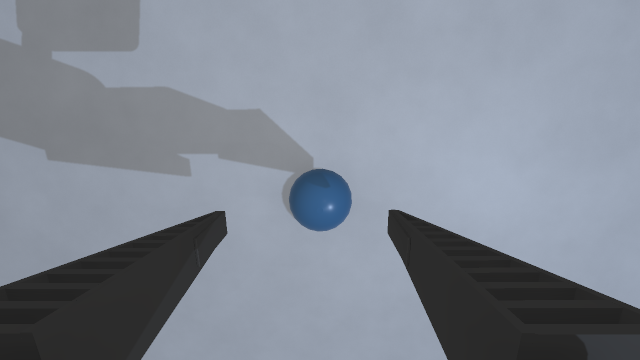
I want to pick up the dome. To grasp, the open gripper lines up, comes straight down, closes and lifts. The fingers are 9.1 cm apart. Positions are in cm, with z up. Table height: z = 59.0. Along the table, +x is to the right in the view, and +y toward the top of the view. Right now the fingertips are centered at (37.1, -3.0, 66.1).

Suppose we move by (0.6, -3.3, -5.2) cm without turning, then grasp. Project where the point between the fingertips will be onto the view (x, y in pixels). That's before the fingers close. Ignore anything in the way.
(319, 234)

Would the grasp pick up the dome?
No
